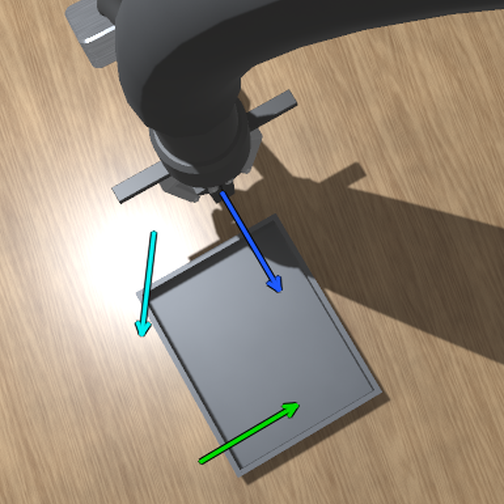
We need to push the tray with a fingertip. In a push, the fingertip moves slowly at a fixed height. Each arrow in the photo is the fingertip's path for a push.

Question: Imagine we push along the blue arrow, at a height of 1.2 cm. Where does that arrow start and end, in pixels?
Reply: From (222, 193) to (278, 289)

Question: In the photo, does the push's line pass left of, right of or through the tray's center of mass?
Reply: Right of it

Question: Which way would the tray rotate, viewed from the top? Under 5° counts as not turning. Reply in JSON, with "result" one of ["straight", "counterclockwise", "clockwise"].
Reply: {"result": "clockwise"}
